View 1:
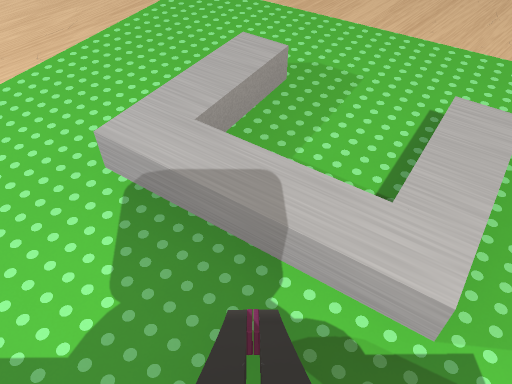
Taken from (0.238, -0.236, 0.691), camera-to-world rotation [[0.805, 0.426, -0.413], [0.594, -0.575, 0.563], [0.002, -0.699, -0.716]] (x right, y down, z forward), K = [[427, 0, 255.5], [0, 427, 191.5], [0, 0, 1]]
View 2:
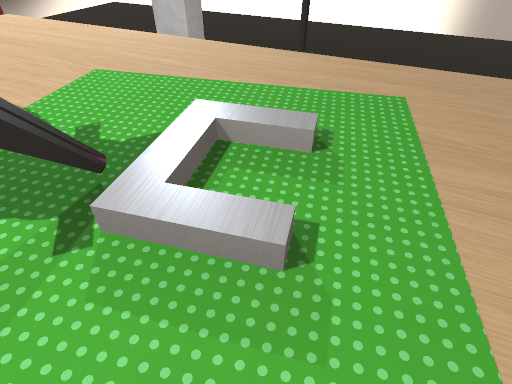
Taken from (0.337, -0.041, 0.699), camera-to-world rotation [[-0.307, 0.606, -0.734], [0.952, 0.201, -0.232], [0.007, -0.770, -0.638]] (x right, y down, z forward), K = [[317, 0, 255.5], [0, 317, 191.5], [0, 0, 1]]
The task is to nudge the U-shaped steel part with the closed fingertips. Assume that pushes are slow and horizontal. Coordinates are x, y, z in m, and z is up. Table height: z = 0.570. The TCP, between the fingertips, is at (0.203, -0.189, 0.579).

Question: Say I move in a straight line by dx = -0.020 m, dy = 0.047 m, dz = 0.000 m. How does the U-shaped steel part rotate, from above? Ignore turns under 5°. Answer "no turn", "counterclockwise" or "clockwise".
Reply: no turn
